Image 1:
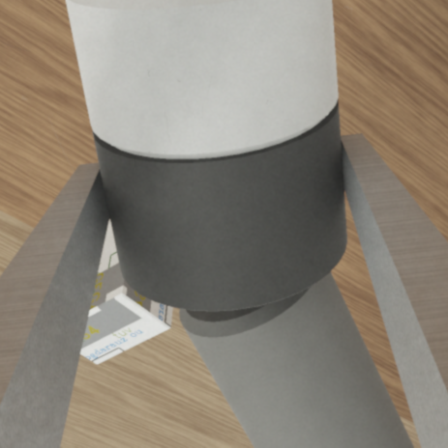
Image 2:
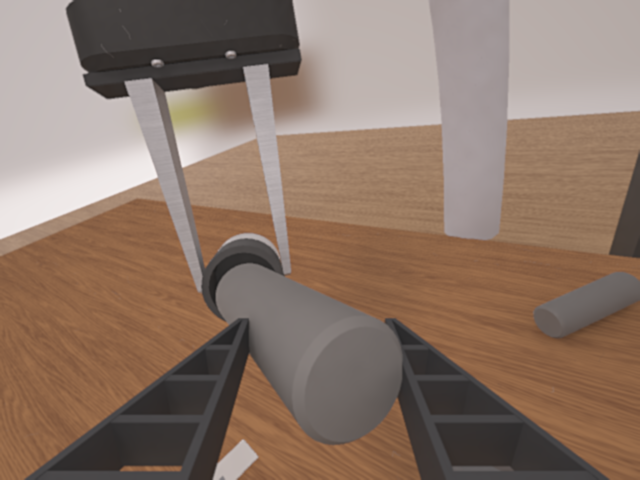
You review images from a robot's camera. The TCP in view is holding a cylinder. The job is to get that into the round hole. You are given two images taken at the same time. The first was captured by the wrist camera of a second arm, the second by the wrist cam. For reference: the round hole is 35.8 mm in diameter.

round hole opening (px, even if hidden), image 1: (233, 245)
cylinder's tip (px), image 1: (245, 275)
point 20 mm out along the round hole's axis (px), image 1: (245, 331)
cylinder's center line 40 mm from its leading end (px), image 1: (321, 417)
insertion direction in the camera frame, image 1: [-0.09, -0.91, -0.41]
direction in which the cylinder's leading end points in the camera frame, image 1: [-0.39, -0.83, -0.39]
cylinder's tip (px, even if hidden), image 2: (247, 293)
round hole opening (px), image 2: (244, 286)
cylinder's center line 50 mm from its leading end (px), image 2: (282, 323)
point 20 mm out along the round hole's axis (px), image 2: (241, 298)
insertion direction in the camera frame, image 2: [-0.16, -0.15, 0.97]
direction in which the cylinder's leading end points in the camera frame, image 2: [-0.45, -0.08, 0.89]
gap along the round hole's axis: 8.0 mm
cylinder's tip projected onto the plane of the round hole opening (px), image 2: (247, 289)
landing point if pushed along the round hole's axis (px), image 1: (241, 239)
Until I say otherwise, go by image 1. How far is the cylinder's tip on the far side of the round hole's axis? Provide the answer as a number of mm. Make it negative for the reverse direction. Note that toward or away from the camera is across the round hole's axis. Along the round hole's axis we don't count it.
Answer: 1.9
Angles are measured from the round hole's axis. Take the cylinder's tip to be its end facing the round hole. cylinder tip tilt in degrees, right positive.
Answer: -17.9
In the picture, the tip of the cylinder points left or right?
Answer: left
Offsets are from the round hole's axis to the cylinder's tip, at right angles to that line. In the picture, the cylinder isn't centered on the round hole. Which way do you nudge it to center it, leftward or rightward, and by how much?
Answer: Leftward, 1.5 mm
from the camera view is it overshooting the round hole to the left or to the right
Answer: to the right
